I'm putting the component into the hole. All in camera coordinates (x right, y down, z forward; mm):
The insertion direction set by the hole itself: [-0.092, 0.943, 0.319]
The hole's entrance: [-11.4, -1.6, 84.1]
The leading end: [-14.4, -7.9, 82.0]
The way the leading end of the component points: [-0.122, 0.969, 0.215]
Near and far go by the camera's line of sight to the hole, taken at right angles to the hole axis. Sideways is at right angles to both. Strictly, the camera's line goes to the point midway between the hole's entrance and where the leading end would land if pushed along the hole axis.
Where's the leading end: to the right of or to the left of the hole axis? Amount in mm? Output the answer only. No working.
3.6 mm left
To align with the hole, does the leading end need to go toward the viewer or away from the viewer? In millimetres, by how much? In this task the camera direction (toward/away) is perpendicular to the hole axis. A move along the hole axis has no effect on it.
0.5 mm toward
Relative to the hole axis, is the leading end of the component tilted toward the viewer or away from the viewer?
toward
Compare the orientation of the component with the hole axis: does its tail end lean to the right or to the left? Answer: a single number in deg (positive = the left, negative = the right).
-3
